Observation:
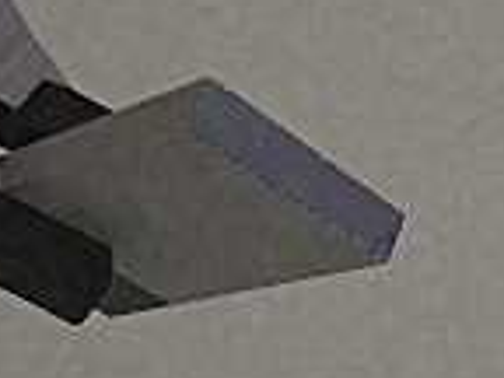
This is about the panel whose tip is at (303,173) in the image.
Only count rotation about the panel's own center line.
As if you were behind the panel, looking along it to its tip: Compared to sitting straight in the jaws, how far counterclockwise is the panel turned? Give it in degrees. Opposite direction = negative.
-9
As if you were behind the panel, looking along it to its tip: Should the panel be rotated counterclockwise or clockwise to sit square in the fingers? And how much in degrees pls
Counterclockwise, 9 degrees
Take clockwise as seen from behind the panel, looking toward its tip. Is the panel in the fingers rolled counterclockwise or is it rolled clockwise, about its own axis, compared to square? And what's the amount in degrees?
Clockwise, 9 degrees
